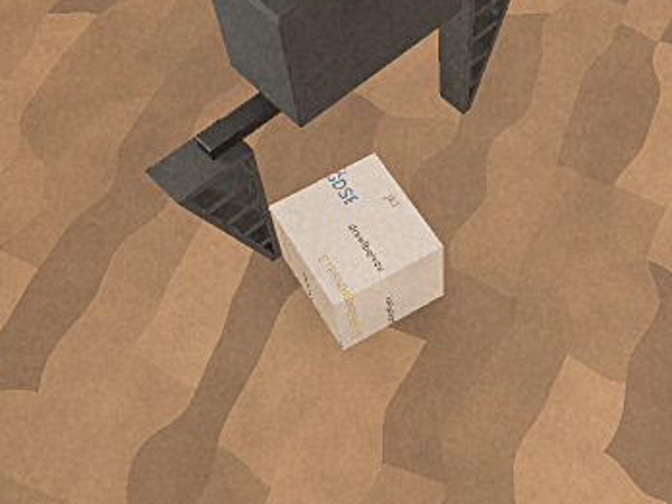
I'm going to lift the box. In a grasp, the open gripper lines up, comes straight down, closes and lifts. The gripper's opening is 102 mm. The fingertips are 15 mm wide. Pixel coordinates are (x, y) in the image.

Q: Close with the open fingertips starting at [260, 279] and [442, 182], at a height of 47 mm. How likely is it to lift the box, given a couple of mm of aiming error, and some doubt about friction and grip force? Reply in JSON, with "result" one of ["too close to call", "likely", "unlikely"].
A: {"result": "too close to call"}
